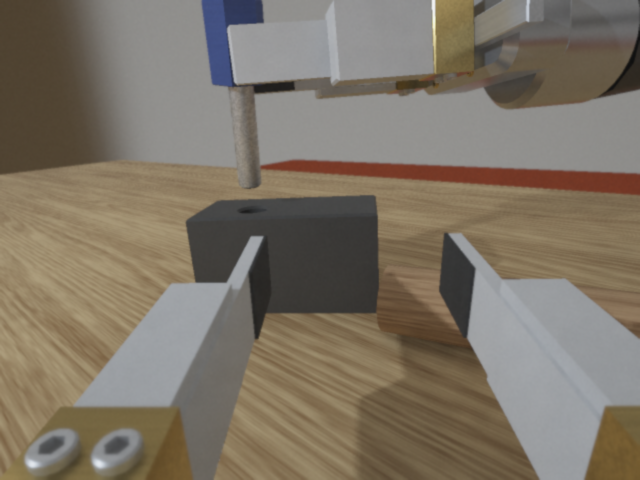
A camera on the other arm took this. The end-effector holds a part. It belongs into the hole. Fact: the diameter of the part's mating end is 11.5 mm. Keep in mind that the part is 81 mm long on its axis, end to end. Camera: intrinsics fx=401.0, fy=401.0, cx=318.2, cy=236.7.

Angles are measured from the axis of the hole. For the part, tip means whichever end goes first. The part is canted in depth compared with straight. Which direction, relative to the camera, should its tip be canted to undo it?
Toward the camera
